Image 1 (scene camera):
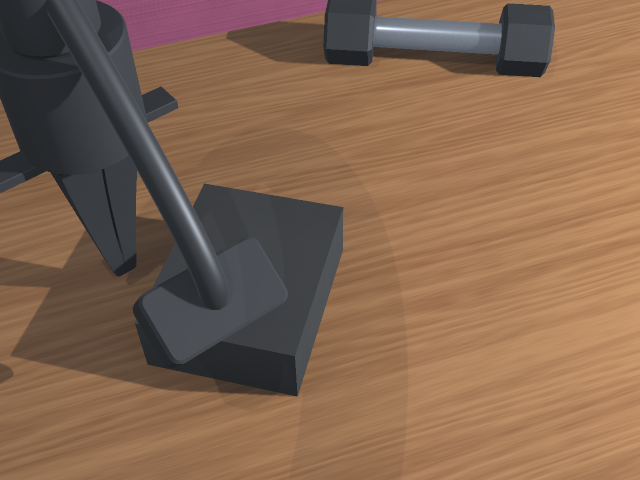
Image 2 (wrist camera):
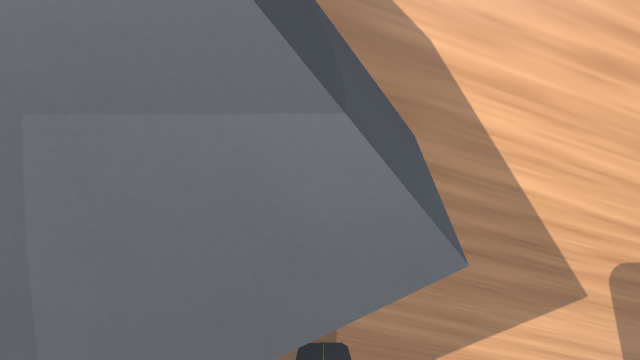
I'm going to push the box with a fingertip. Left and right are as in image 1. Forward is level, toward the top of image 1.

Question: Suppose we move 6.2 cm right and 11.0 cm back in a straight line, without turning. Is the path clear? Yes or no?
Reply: No
